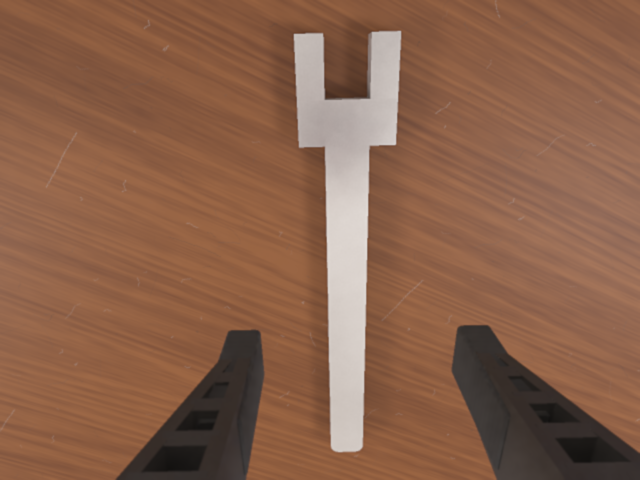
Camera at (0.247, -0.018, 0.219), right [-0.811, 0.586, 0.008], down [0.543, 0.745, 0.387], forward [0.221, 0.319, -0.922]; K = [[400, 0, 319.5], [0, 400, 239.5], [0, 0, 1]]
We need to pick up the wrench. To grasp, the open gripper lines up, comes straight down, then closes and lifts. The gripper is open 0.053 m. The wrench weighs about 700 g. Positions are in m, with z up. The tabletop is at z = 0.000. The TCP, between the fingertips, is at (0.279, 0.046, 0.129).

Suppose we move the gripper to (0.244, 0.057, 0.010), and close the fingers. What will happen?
A finger hits the wrench on the way in.

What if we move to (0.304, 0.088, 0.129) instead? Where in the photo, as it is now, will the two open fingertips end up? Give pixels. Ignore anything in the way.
(283, 474) and (446, 470)

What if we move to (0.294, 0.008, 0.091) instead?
(172, 229) and (327, 226)

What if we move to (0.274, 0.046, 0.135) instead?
(277, 358) and (480, 354)

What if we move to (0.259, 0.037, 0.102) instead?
(304, 248) and (469, 245)

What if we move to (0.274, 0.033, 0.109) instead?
(257, 274) and (428, 270)

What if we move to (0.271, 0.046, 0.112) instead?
(288, 305) and (458, 301)

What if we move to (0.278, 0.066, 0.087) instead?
(310, 313) and (447, 310)

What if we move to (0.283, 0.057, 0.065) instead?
(289, 277) and (410, 275)
